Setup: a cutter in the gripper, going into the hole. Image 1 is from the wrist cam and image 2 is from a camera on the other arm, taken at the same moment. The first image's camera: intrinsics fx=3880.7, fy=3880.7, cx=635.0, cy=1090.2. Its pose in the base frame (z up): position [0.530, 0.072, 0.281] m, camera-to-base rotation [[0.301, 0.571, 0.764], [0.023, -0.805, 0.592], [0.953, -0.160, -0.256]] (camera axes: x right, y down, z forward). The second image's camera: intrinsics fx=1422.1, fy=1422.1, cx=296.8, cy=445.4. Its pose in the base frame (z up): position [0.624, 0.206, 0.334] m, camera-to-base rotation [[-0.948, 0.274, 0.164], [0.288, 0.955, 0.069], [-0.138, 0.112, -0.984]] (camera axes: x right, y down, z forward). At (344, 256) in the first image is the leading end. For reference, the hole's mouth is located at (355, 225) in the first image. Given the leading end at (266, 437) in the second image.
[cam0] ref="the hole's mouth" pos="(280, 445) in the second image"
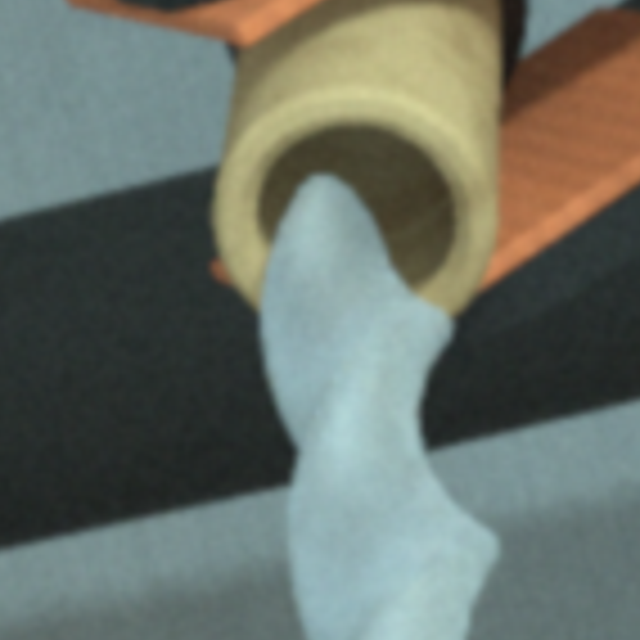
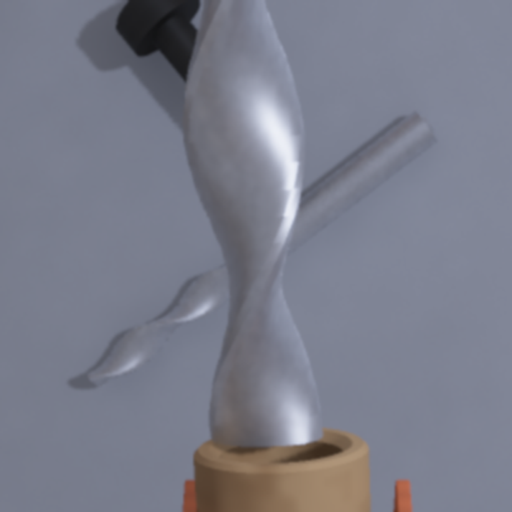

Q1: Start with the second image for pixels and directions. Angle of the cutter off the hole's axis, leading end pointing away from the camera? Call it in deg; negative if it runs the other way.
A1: 6
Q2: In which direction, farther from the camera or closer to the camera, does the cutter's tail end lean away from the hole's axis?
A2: Closer
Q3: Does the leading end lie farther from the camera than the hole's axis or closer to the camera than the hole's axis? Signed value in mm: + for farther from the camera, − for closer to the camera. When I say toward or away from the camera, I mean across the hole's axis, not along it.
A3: 1.1
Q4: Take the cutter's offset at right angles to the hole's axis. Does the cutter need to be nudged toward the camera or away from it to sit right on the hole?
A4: Toward it
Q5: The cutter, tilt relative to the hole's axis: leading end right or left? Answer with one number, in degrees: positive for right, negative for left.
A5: 1
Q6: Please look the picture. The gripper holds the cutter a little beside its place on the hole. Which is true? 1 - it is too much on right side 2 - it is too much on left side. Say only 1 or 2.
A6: 2
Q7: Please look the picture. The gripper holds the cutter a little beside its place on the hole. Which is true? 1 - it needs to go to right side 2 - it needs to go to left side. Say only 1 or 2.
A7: 1
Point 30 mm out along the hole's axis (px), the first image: (330, 533)
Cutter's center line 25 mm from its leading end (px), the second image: (241, 104)
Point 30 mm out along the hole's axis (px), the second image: (261, 33)
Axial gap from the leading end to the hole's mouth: 0.4 mm
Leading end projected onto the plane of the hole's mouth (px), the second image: (267, 442)
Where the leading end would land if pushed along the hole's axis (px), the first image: (344, 253)
